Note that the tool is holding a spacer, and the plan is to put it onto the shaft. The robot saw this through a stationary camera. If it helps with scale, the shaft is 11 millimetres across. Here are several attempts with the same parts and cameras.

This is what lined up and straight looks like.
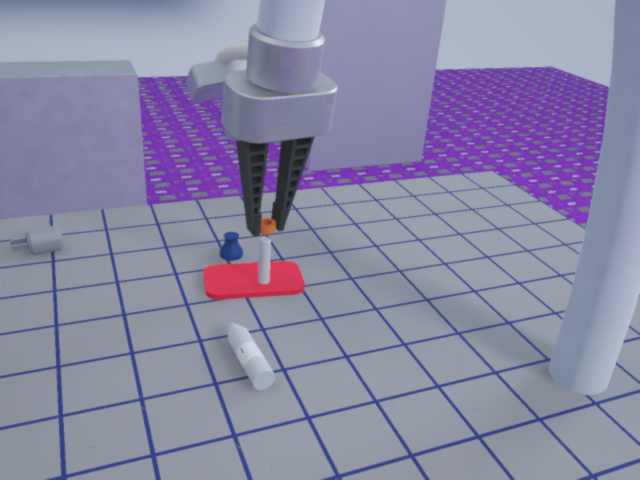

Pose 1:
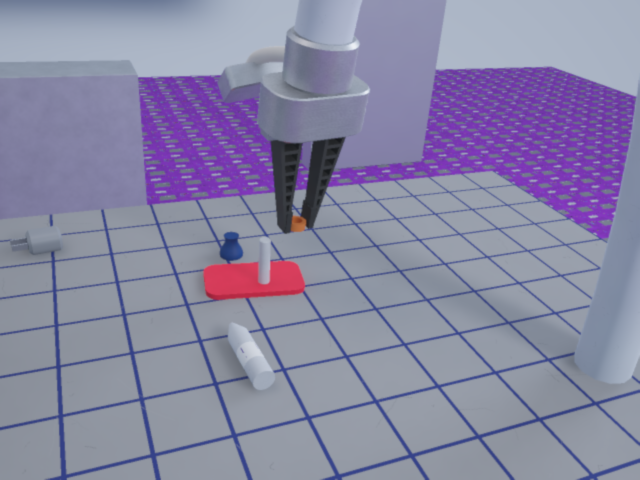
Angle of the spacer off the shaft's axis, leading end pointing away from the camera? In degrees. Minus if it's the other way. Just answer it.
0
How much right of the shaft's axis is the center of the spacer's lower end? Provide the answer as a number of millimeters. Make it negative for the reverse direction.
28.2
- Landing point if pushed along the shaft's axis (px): (294, 233)

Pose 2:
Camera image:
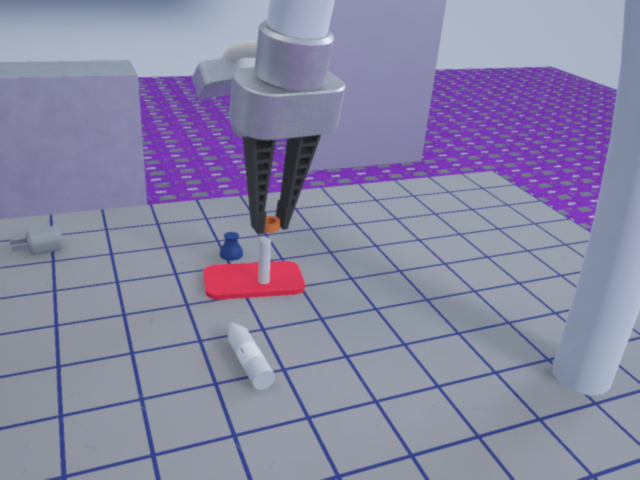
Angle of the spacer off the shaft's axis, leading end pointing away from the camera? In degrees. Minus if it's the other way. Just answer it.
2
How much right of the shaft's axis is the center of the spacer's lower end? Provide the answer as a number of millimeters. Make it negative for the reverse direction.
4.1
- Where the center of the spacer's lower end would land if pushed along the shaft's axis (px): (269, 239)

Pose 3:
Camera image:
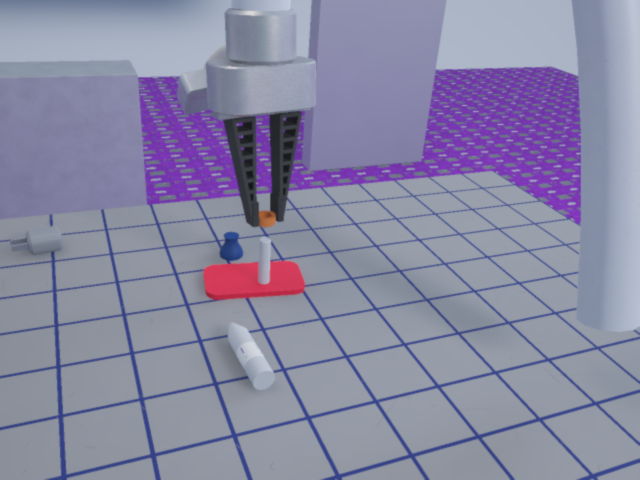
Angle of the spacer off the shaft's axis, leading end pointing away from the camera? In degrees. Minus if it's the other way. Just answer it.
0
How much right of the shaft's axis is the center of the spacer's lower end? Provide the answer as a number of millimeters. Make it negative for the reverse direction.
-0.5
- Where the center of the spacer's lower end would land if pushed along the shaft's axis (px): (264, 239)

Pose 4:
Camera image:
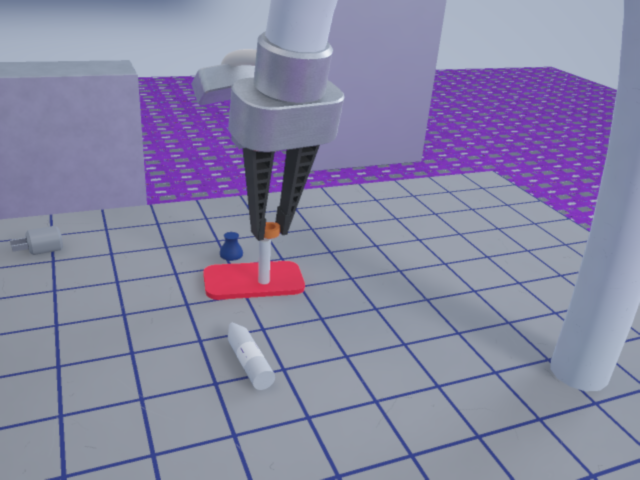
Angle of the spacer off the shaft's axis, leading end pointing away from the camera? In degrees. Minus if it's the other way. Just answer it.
1
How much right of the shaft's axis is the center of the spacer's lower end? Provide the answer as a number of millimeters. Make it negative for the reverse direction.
4.1
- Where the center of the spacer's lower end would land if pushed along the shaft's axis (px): (269, 238)
